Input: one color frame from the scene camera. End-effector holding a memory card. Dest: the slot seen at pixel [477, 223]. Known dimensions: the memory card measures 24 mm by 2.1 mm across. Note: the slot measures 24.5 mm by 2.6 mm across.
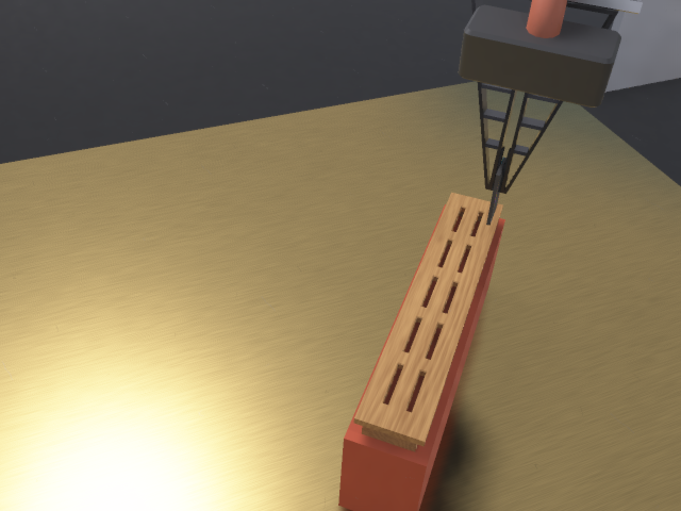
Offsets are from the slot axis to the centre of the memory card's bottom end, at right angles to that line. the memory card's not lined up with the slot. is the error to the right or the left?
to the right
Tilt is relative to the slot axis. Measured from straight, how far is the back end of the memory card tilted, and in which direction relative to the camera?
8°, away from the camera
